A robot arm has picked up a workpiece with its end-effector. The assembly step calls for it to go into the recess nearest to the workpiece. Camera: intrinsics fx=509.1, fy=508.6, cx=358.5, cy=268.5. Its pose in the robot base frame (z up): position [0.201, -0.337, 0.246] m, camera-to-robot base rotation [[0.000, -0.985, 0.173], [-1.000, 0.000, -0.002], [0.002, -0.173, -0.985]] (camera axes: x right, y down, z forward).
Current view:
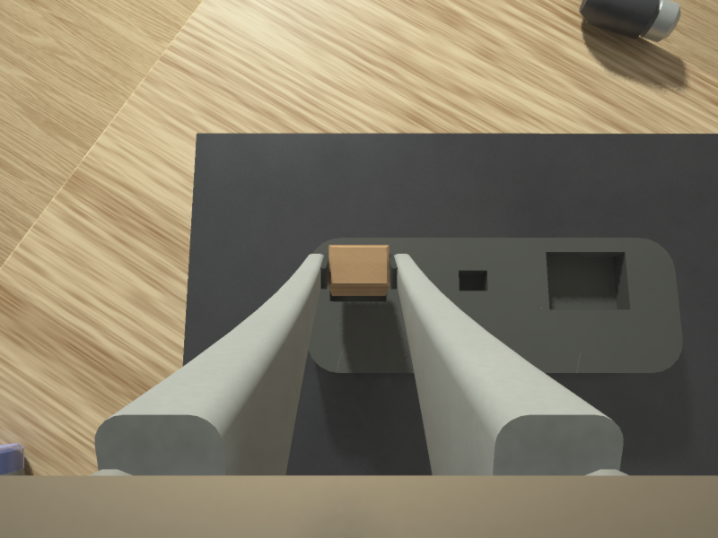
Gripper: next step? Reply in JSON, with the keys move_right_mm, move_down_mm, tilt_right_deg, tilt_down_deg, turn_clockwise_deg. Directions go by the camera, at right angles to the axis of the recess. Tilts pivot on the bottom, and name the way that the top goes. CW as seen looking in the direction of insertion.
{"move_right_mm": 0.0, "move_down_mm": -0.1, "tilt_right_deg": 0, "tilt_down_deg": 0, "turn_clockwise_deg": 0}
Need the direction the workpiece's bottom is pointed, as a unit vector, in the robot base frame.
[0.00, 0.00, -1.00]
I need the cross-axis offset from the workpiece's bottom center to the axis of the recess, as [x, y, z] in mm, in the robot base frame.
[0.1, 0.0, 0.0]
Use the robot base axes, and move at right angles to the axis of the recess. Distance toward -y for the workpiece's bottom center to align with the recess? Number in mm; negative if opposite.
0.0
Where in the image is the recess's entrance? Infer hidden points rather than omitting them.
(358, 280)
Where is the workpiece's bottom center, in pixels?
(358, 277)
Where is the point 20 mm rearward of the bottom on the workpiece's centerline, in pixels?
(359, 267)
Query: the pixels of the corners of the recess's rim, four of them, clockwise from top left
(330, 260), (387, 260), (387, 301), (329, 301)
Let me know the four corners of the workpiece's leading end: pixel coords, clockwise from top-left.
(334, 262), (382, 262), (382, 293), (334, 293)
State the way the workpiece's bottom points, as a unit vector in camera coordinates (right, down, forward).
[-0.01, 0.18, 0.98]
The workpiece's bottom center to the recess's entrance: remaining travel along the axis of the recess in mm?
Can't tell exactly from nearly end-on: roughly 2 to 21 mm. A side view would help.
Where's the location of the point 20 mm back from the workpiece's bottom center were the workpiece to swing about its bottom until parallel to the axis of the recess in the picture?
(358, 267)
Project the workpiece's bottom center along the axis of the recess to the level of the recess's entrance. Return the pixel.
(358, 280)
